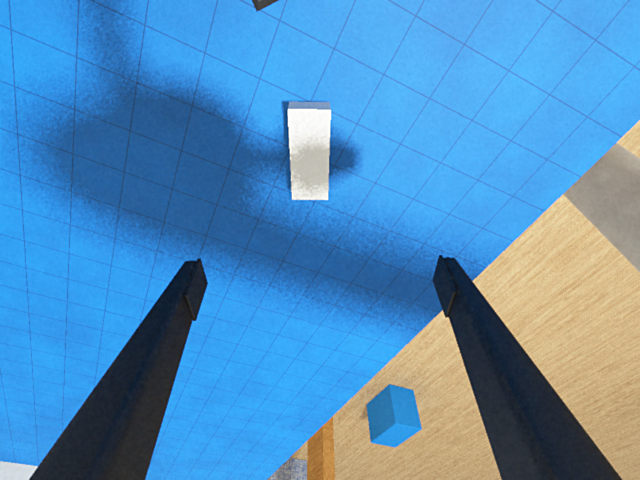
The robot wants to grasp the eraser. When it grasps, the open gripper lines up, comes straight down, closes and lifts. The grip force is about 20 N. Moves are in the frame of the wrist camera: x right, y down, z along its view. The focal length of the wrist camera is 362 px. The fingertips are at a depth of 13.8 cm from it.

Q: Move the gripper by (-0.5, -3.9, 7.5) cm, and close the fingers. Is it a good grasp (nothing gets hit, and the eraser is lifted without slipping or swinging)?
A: Yes.

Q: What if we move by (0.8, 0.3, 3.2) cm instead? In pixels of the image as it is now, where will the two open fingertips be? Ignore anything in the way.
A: (242, 271) and (430, 268)

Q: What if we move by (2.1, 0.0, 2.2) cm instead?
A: (268, 266) and (467, 264)
